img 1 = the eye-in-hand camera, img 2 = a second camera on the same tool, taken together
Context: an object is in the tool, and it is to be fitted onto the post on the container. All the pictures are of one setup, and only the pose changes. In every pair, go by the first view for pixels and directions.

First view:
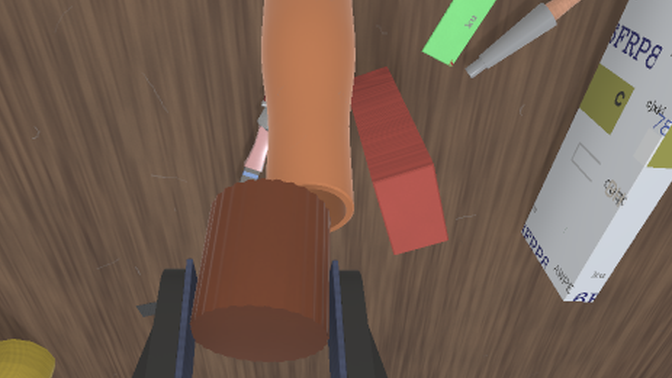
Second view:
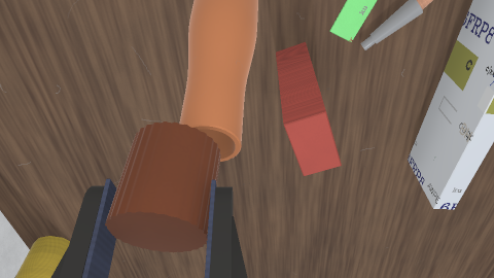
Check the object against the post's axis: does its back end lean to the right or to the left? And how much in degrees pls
2° left

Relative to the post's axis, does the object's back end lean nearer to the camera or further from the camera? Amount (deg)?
2° nearer
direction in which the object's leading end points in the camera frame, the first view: [0.04, -0.83, 0.56]
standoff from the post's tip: 3.9 mm

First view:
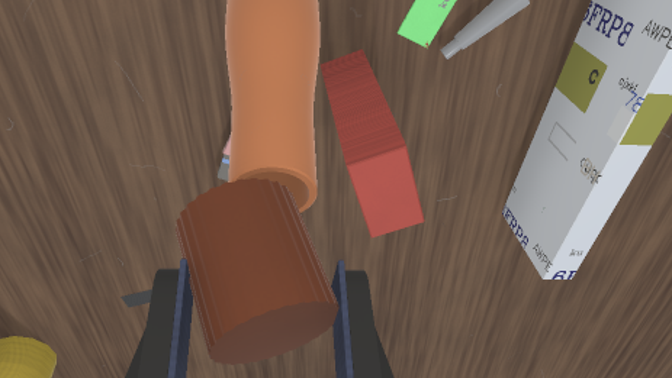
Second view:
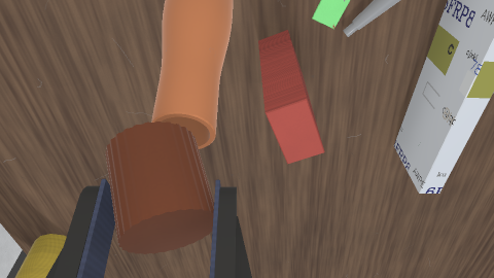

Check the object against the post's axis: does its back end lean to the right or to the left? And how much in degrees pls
18° right
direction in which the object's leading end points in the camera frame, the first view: [-0.34, -0.82, 0.46]
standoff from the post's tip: 7.8 mm

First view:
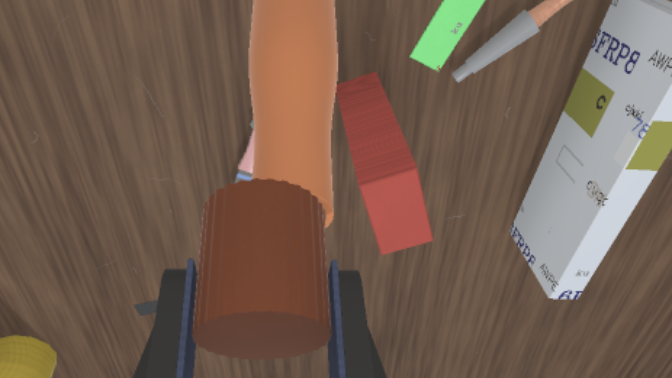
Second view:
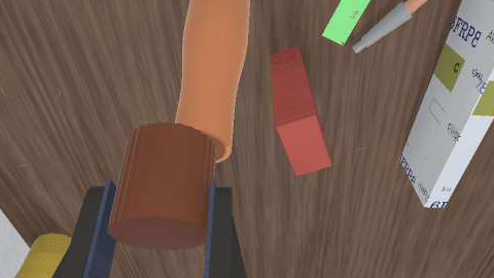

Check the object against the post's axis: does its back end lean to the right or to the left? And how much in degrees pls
2° right

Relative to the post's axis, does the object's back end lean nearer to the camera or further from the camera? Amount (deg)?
1° further
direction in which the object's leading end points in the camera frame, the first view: [-0.03, -0.86, 0.51]
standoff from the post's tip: 7.4 mm

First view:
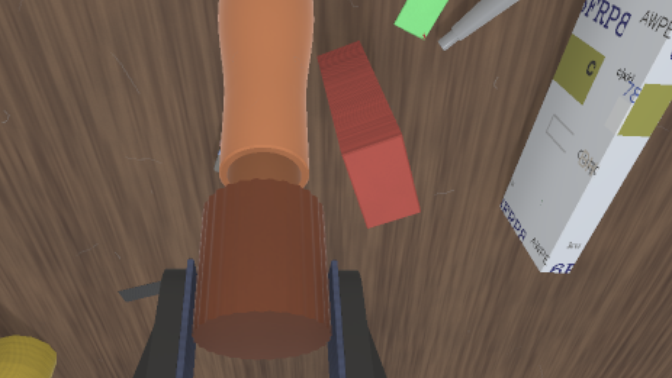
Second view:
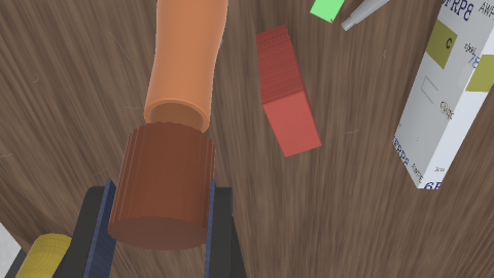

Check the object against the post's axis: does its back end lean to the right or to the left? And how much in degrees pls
0°

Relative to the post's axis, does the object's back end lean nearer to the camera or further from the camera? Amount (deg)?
0°
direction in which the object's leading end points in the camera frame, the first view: [-0.03, -0.86, 0.51]
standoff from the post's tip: 10.0 mm
